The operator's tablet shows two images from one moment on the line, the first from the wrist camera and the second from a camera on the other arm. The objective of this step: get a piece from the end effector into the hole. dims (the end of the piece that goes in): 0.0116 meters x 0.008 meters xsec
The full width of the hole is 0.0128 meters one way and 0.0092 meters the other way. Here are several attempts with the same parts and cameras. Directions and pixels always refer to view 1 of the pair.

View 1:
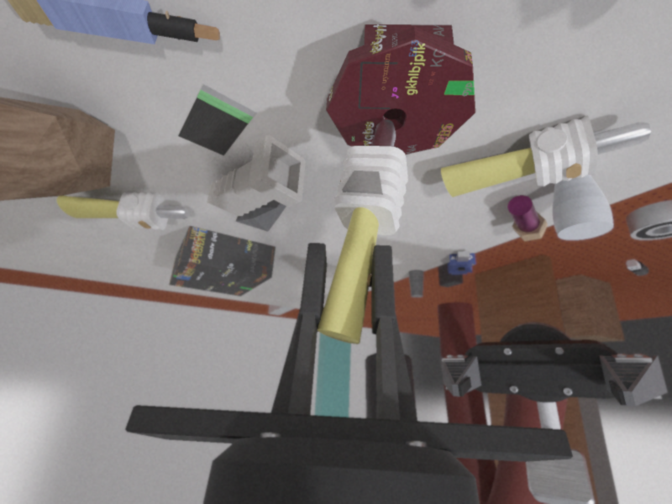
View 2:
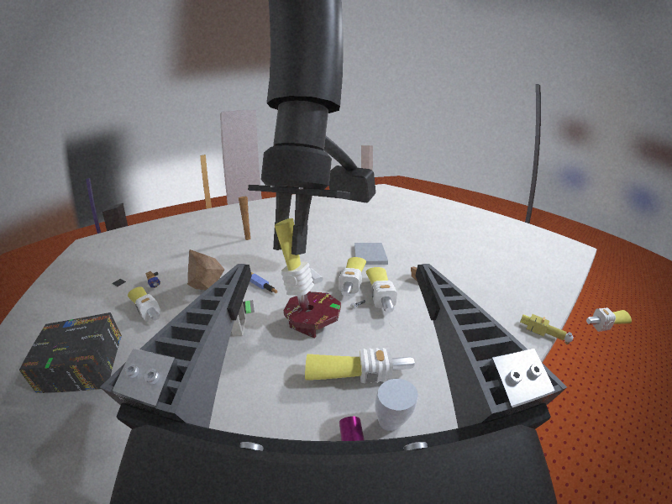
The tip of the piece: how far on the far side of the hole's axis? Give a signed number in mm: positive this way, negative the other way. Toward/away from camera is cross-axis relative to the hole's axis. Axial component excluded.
1.4

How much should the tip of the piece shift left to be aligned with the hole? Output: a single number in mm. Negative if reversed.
-2.8

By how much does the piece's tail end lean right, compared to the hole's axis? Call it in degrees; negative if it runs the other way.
-10.5

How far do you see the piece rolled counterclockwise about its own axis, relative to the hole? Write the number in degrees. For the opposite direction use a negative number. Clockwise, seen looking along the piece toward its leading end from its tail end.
13.6
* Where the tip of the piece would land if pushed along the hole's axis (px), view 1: (387, 123)

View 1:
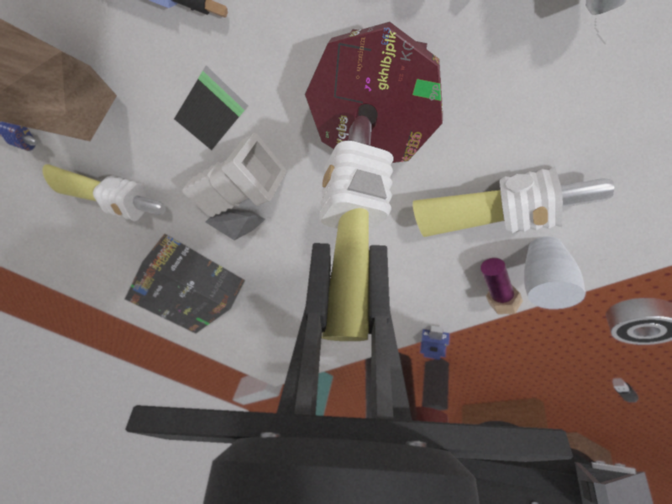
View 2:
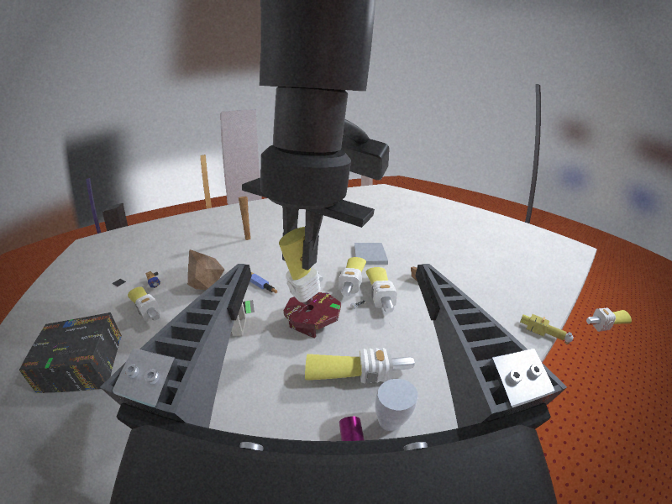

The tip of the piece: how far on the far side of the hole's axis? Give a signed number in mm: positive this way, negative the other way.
-1.3

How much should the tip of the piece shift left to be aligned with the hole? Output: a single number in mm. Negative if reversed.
-1.5

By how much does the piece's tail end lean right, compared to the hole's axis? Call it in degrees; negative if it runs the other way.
13.0

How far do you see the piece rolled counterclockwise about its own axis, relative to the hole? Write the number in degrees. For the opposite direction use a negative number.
-16.6
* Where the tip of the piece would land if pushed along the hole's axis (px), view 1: (363, 114)

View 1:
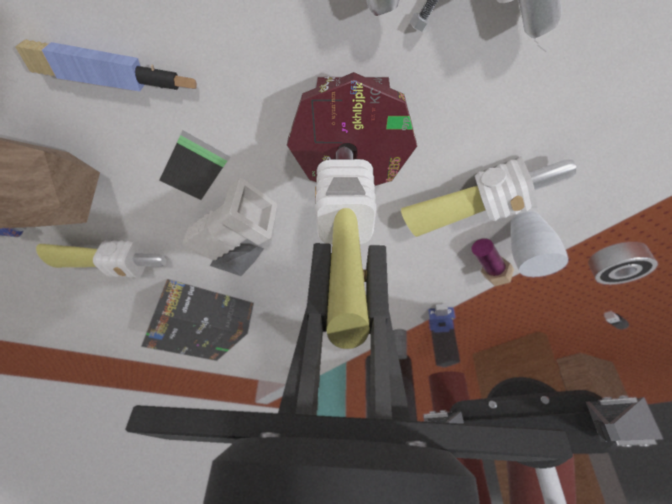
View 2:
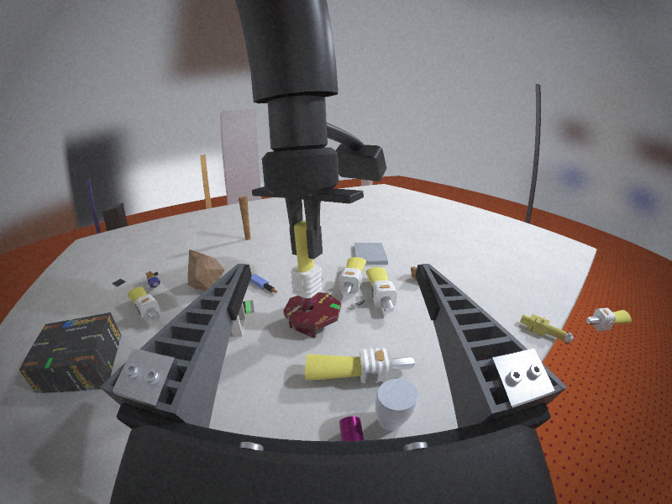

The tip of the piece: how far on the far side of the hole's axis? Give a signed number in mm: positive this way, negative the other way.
-0.4

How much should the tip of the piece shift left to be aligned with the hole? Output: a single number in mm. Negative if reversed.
-1.5

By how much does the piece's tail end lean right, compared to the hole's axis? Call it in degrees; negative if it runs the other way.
1.9

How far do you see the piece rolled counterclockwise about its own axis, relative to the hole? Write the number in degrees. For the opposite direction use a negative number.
0.0
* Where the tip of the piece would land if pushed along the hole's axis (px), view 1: (344, 154)

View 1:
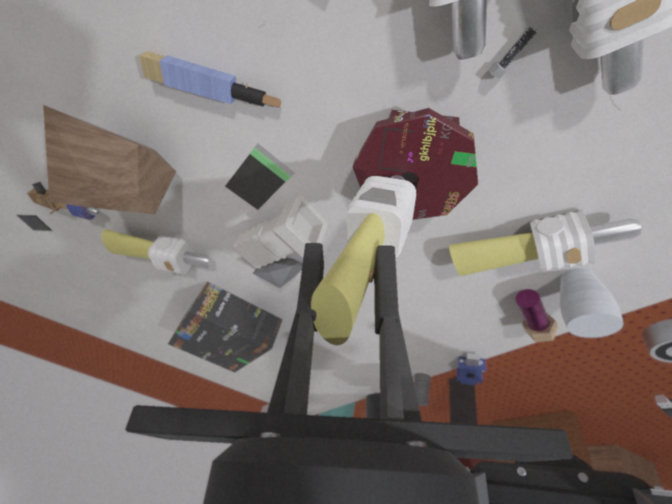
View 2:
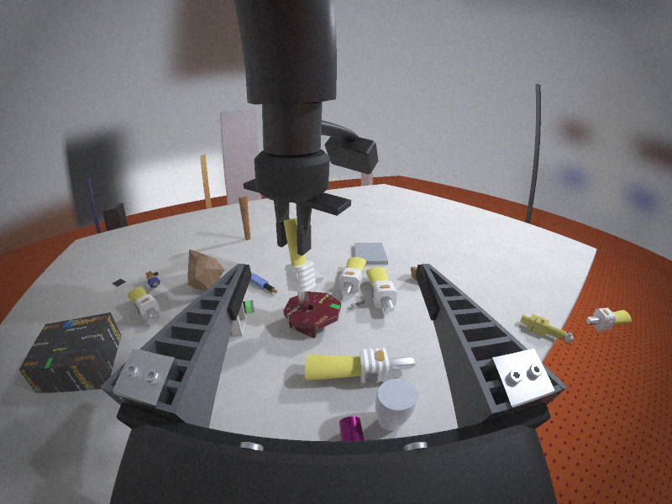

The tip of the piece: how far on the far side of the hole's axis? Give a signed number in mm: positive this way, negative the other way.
-0.4

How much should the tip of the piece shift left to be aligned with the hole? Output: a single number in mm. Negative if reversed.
-4.7

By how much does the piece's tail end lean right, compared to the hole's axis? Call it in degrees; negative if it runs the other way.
-8.9

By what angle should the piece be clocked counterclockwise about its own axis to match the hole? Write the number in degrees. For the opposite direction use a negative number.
-5.1
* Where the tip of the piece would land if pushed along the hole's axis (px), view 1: (398, 182)
